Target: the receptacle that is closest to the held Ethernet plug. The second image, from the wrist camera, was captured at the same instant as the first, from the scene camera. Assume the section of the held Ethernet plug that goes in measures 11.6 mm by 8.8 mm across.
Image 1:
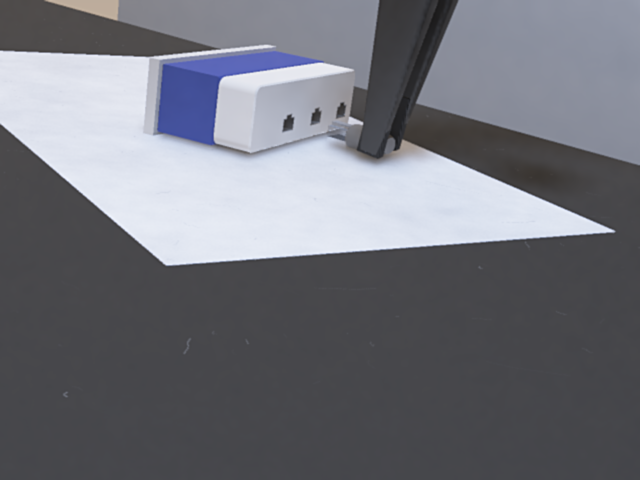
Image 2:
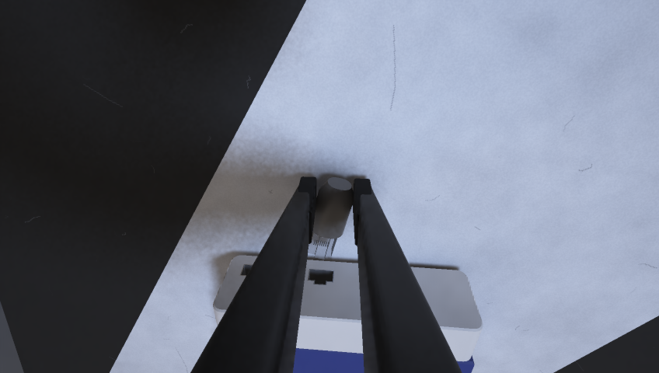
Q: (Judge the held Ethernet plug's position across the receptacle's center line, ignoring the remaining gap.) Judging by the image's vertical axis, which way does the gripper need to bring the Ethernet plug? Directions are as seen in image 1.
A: Up
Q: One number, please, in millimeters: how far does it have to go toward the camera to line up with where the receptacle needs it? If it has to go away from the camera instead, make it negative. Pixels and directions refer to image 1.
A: +2.3 mm
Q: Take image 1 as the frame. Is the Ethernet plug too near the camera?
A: No
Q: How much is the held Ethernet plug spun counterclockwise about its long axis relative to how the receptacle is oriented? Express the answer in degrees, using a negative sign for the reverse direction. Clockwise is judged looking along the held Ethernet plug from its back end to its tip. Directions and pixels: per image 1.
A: 2
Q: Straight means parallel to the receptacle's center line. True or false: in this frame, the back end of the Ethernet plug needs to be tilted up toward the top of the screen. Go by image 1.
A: True
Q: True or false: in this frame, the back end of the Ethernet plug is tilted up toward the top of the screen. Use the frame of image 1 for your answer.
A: False
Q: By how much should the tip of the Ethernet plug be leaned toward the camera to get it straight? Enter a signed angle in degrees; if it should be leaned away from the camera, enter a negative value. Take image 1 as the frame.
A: 11°
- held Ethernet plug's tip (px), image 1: (333, 129)
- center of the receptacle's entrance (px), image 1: (315, 117)
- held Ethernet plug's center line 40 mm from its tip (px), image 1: (387, 145)
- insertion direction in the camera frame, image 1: [-0.88, -0.26, 0.40]
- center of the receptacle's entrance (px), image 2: (321, 275)
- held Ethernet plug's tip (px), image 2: (319, 251)
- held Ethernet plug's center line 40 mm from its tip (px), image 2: (338, 187)
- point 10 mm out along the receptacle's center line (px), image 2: (321, 261)
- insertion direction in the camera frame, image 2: [-0.03, 0.84, 0.54]
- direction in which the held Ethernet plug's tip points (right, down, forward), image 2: [-0.22, 0.81, 0.54]
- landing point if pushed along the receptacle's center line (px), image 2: (319, 268)
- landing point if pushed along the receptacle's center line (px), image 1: (315, 125)
